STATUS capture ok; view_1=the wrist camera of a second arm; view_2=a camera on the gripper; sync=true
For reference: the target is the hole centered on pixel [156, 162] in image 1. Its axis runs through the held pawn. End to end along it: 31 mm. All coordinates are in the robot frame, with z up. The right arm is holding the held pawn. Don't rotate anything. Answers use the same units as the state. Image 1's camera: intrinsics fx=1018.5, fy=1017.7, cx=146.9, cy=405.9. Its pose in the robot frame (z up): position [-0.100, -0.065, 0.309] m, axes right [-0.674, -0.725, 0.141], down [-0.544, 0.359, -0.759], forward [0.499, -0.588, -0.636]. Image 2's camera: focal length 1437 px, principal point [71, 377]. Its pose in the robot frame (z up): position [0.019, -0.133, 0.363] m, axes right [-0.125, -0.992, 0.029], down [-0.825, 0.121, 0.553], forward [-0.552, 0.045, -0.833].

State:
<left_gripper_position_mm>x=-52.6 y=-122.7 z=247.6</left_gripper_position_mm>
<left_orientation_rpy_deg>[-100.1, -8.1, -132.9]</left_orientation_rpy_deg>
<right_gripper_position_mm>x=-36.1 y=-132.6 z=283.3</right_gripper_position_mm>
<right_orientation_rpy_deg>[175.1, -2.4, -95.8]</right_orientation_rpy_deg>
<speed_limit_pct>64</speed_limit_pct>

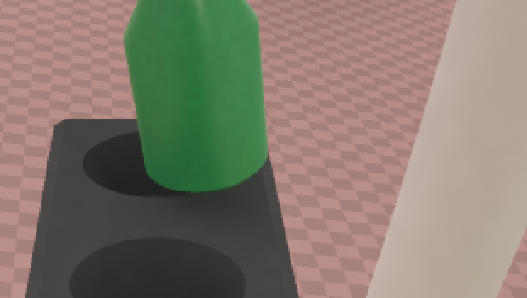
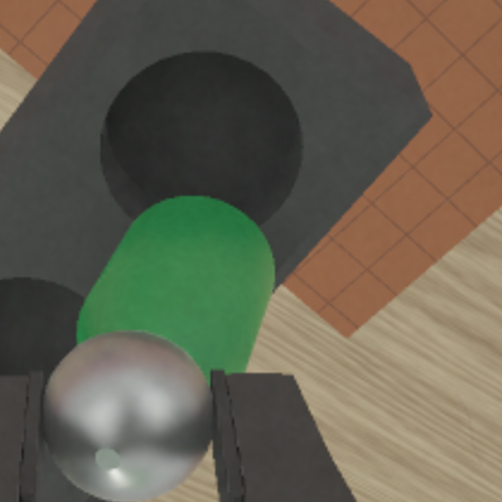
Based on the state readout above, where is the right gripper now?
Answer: x=-36.1 y=-132.6 z=283.3
